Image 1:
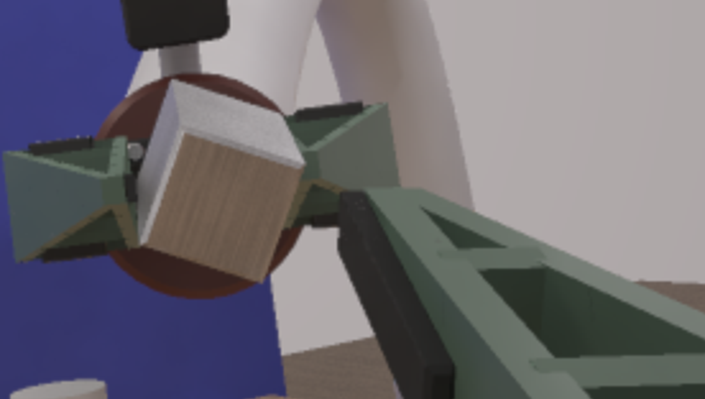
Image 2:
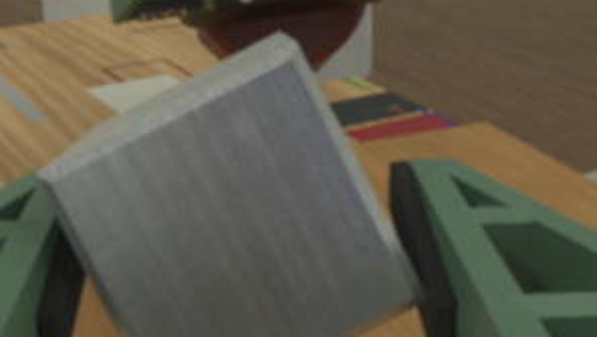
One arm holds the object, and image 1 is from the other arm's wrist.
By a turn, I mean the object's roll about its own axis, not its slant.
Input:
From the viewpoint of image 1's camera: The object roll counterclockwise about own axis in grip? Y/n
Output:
No
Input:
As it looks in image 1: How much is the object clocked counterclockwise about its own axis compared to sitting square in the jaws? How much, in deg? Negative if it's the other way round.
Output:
-26
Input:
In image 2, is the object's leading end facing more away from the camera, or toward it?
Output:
Away
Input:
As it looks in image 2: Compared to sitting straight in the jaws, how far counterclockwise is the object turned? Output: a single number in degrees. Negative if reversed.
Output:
26
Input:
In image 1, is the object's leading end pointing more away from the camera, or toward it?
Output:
Toward
